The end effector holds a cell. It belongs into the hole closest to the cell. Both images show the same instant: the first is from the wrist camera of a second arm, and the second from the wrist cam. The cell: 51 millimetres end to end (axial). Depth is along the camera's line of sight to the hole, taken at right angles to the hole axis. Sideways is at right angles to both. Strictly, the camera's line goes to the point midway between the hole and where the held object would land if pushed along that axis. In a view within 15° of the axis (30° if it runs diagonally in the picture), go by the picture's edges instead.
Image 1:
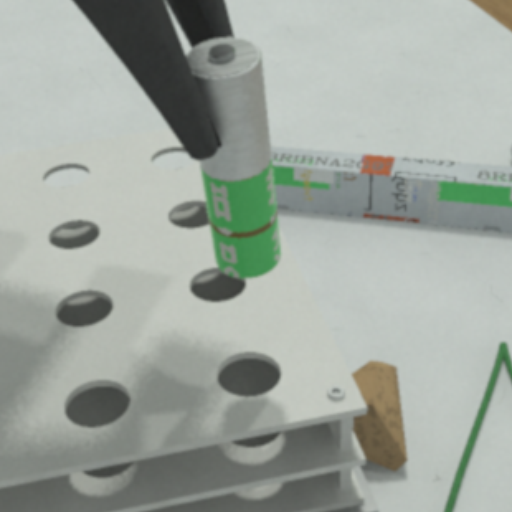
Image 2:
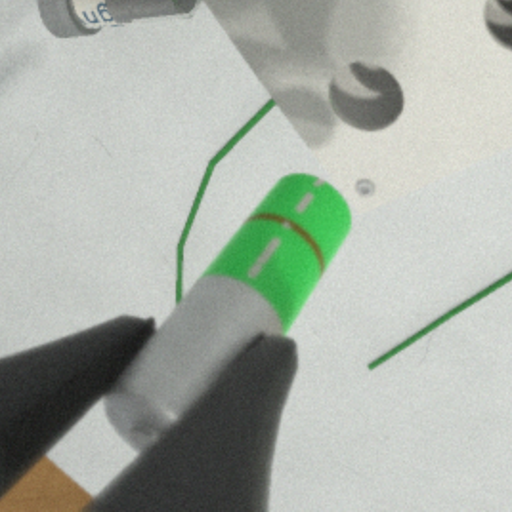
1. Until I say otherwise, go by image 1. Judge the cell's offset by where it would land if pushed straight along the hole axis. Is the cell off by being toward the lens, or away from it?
Toward the lens, 1.9 mm.

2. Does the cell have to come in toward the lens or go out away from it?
out

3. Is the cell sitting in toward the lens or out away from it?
in

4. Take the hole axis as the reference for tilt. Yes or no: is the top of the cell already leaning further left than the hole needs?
yes

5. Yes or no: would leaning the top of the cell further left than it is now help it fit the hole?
no

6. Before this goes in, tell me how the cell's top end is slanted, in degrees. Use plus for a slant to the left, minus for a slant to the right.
+3°

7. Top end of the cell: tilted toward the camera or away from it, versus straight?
Toward

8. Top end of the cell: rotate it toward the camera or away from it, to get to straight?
Away

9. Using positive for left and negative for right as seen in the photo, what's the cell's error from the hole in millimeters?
-1.5 mm
